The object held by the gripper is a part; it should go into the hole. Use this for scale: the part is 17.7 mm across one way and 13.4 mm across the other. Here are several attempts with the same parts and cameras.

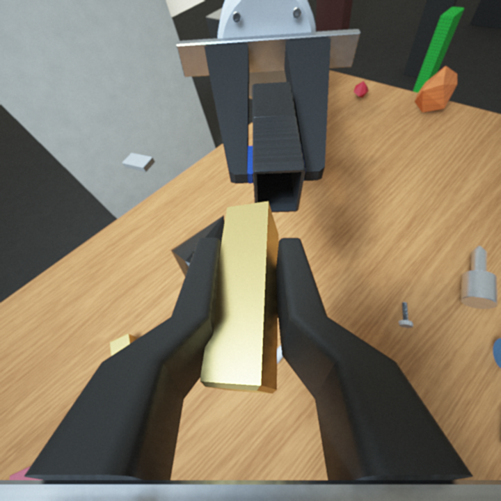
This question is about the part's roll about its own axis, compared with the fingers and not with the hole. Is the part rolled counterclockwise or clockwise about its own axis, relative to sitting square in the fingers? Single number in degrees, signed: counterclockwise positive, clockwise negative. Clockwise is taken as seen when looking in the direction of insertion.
+16
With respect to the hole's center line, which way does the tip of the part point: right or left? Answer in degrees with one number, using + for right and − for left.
+4
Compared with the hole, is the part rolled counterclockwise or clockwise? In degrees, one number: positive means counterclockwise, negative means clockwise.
+13
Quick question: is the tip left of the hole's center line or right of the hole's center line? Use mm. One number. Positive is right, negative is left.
-8.5
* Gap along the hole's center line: 12.1 mm

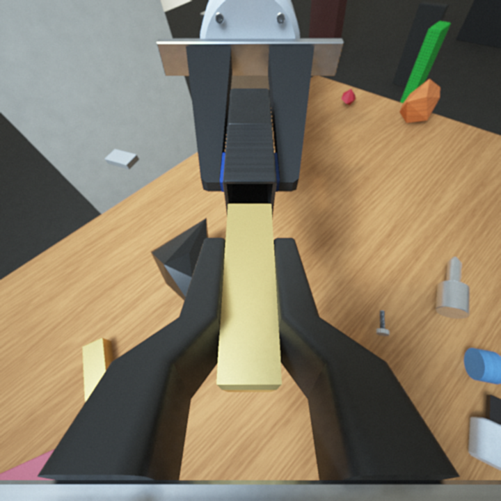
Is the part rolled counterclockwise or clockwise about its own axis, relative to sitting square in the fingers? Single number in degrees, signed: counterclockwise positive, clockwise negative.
0
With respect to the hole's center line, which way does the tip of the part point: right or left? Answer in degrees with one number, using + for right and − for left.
0
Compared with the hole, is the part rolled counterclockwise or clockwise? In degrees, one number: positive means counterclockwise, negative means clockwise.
0
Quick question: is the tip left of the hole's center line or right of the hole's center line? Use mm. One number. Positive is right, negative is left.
0.0
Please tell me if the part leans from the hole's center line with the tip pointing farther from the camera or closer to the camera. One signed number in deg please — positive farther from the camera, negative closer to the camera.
0
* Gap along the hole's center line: 7.0 mm

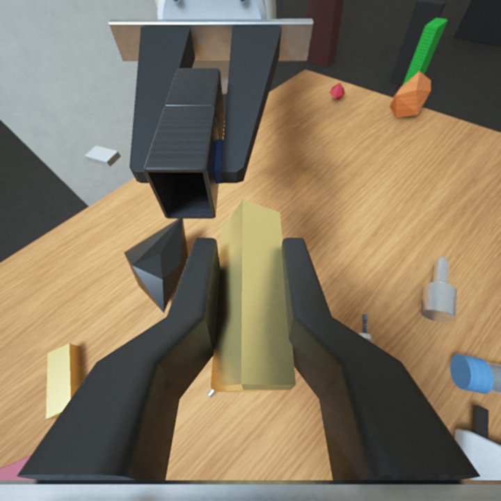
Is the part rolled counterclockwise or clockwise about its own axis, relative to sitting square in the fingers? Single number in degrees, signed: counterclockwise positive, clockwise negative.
-28
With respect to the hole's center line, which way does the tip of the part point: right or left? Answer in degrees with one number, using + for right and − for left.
0
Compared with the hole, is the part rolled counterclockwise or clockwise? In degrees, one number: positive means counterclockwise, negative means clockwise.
-28
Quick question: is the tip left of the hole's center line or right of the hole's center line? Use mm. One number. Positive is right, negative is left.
+21.5
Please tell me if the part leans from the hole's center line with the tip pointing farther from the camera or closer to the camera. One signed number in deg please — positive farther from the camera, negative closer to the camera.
0
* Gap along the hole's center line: 0.6 mm

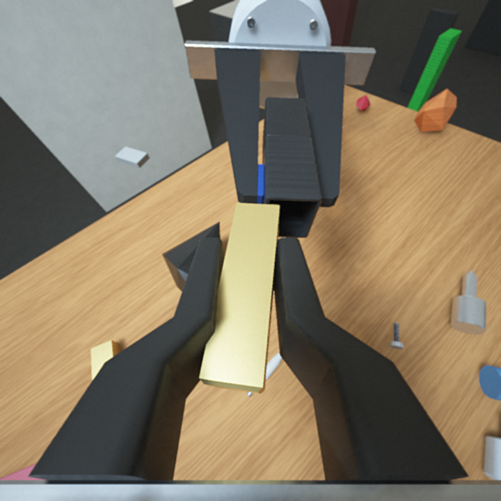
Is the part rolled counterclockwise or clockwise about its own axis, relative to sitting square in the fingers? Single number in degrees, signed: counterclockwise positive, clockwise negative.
+4
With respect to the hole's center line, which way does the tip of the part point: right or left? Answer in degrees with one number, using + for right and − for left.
+6
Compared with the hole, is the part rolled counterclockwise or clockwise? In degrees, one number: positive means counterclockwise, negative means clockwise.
+6
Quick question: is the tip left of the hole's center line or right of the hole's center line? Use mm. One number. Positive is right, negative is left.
-10.1
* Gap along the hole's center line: 0.7 mm

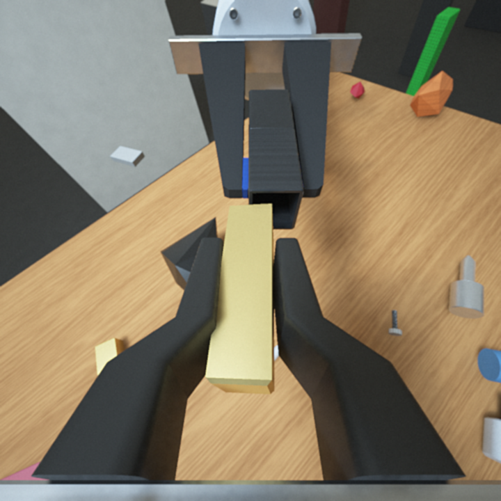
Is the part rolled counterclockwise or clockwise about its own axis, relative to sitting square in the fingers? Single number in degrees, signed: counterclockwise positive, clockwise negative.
+6
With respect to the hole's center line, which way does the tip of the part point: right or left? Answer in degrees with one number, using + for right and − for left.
+2
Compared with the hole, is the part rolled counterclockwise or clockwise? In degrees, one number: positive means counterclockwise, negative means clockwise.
+6
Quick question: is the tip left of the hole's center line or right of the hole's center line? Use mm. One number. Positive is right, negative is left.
-7.2
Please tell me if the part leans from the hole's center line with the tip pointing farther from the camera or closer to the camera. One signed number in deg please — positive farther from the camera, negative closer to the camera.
+6
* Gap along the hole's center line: 3.2 mm

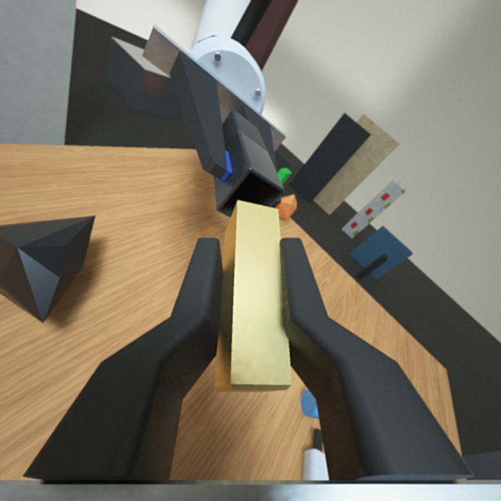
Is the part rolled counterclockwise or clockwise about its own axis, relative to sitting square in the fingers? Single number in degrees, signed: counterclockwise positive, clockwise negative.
-18
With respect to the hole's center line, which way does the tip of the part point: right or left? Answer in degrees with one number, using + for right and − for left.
+10
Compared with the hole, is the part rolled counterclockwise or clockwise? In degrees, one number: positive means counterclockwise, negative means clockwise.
+22
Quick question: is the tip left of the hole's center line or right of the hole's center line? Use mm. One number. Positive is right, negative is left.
-1.7
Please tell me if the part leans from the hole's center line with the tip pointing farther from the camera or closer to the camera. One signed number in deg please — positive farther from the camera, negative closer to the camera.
-9
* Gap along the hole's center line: 12.7 mm

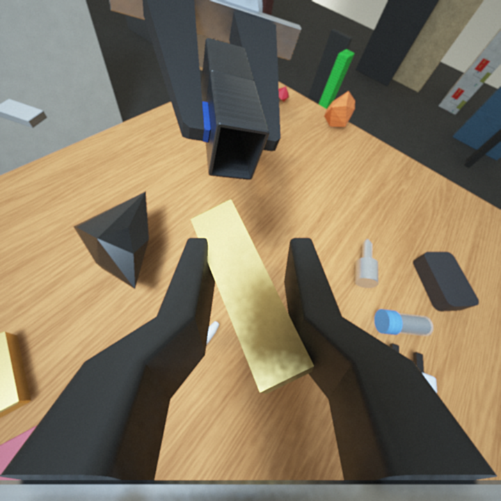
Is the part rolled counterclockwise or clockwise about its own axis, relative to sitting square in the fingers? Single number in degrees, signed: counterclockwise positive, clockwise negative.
+11
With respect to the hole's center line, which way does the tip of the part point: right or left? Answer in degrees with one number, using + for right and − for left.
-15
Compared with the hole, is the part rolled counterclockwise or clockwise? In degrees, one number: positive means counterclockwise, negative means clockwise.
+28
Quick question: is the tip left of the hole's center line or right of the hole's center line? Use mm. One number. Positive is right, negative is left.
-9.2
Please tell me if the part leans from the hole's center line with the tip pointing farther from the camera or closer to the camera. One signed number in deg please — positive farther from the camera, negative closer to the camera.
-5
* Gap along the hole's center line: 21.5 mm
